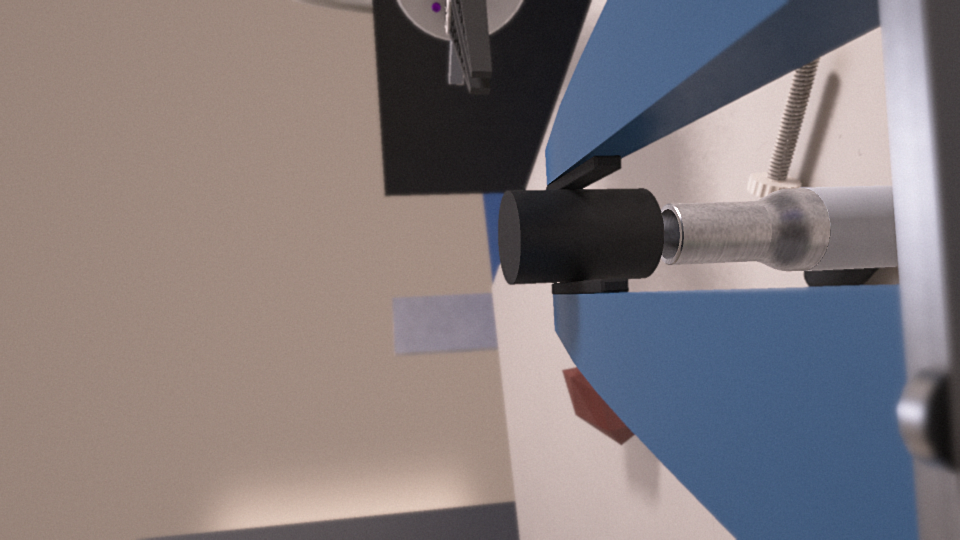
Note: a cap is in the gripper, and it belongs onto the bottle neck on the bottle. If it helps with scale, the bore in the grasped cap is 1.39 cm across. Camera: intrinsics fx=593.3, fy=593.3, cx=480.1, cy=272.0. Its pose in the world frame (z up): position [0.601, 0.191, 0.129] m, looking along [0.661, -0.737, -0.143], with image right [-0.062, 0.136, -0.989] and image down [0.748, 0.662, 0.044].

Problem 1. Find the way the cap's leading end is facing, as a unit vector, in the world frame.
[0.03, -0.04, -1.00]
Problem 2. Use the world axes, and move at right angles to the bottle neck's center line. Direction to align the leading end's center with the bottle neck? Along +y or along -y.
-y
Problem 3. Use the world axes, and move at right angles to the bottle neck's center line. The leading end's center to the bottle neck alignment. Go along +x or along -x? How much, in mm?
+x, 3 mm
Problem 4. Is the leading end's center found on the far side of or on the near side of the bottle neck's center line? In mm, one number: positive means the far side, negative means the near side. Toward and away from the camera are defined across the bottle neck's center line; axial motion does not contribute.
-5
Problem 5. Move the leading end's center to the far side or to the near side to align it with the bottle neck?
far side
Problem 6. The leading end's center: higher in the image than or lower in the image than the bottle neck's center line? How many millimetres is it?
0 mm
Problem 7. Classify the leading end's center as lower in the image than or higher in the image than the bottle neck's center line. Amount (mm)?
0 mm
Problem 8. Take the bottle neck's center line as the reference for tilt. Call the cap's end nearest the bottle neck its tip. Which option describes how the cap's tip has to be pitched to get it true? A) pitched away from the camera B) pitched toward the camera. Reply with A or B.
B
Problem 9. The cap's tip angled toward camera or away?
away
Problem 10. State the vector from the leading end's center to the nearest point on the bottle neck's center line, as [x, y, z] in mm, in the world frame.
[3.1, -3.3, 0.0]
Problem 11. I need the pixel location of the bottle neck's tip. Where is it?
[667, 234]
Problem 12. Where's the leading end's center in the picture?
[642, 233]
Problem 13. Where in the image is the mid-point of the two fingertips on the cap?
[559, 240]
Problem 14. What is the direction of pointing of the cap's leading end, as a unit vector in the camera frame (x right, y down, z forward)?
[0.98, -0.04, 0.19]
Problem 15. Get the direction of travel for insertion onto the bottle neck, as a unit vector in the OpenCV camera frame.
[0.99, -0.04, 0.14]
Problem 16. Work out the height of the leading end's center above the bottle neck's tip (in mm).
7 mm
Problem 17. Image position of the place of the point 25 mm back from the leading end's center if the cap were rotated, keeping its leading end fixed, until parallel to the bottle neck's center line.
[517, 238]
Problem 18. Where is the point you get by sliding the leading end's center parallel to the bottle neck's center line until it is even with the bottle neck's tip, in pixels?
[678, 232]
